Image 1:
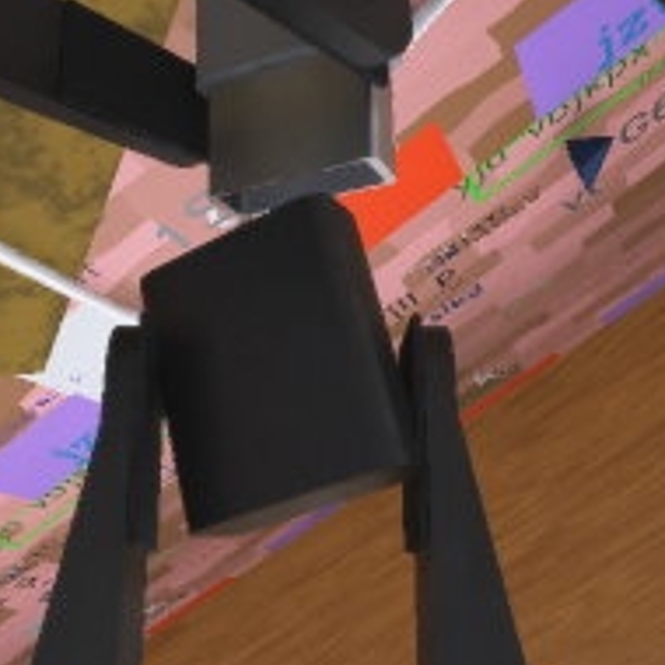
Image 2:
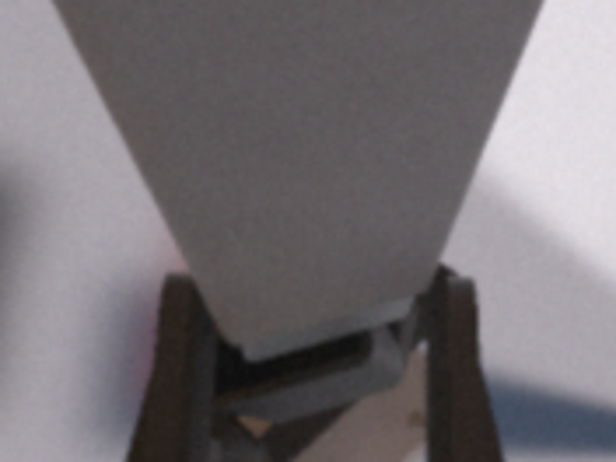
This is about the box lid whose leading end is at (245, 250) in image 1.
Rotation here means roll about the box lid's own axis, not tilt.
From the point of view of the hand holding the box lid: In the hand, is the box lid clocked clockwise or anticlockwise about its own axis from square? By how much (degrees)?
28° anticlockwise
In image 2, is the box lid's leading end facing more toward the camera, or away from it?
toward
